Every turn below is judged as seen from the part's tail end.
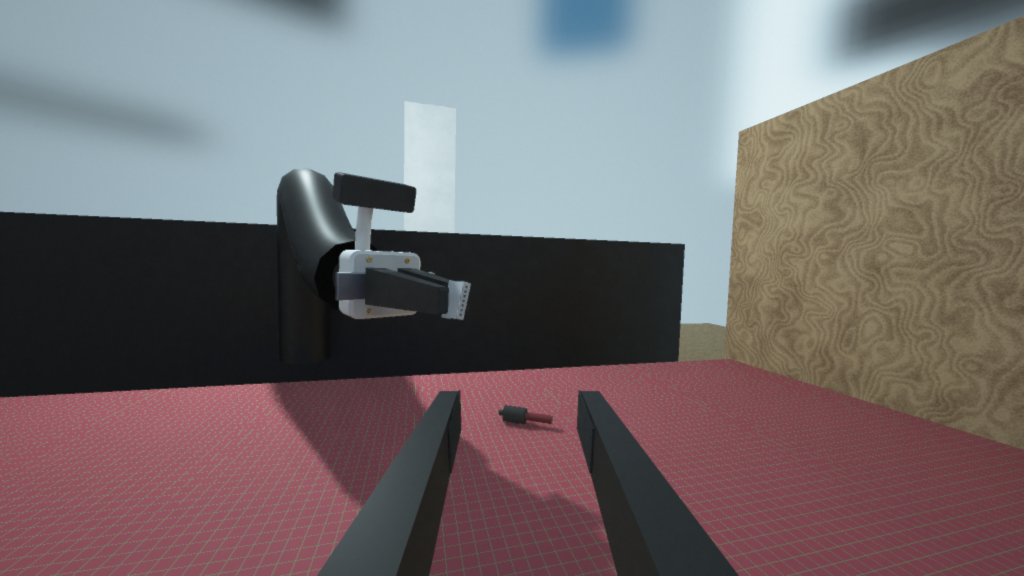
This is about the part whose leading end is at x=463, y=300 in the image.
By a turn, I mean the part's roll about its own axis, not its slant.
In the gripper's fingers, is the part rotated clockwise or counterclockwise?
Counterclockwise
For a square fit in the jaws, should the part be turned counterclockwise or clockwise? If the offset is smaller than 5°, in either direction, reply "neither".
Clockwise
